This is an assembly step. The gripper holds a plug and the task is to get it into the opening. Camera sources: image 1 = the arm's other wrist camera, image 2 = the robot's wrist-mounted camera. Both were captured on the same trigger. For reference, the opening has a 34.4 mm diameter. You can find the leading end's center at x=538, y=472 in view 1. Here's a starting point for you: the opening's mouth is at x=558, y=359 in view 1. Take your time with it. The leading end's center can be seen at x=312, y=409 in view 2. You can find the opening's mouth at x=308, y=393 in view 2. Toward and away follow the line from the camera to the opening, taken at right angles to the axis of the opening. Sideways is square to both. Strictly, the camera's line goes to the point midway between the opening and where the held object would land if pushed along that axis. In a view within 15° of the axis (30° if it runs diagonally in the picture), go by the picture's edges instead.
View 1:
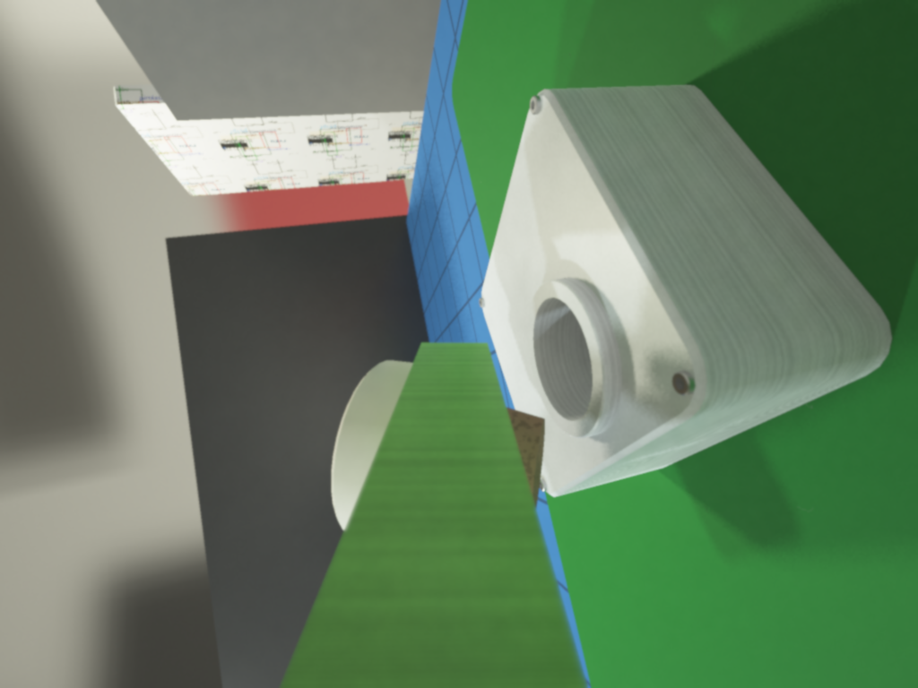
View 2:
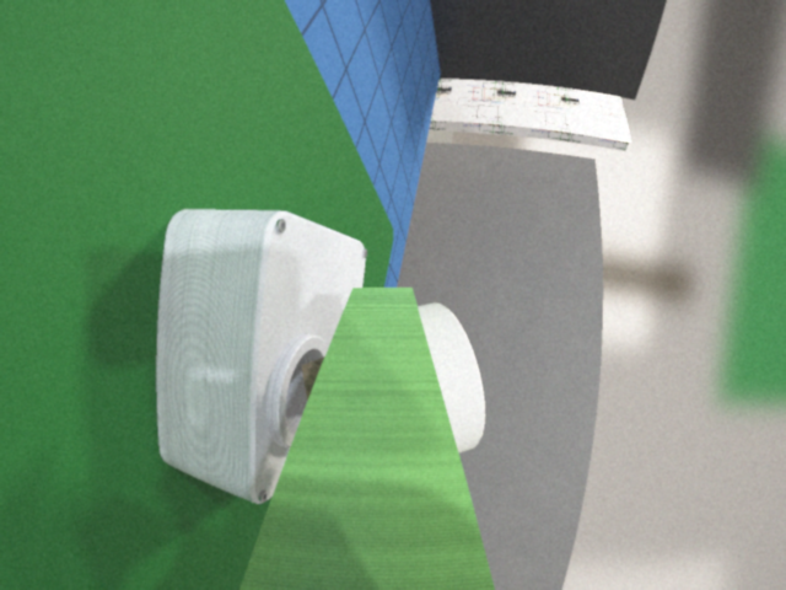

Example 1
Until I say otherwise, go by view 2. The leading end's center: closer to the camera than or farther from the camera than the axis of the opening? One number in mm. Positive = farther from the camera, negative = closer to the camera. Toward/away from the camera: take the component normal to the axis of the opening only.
-27.1
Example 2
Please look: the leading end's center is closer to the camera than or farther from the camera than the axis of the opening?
Closer
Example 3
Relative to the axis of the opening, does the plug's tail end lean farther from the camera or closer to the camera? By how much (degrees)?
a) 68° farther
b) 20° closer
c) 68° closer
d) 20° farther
d
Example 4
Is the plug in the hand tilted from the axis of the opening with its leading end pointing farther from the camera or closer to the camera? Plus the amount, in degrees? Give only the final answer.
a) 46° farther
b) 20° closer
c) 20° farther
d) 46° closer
b
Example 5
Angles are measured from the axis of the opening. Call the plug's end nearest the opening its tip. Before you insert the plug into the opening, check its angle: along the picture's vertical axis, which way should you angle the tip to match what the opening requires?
Up
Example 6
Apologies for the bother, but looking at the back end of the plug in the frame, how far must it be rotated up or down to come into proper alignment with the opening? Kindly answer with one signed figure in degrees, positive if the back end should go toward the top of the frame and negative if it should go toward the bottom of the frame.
-25°
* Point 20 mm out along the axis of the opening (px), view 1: x=490, y=372
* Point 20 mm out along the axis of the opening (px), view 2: x=358, y=404
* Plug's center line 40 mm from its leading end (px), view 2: x=439, y=379
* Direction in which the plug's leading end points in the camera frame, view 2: [-0.96, 0.19, -0.21]
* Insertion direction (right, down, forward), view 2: [-0.96, -0.12, 0.24]
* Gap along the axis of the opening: 14.4 mm
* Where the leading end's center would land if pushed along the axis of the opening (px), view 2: x=270, y=398
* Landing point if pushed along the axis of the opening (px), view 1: x=589, y=459
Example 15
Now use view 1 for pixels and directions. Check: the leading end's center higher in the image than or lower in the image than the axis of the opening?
Lower
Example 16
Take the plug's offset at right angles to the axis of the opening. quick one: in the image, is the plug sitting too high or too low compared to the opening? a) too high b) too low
b
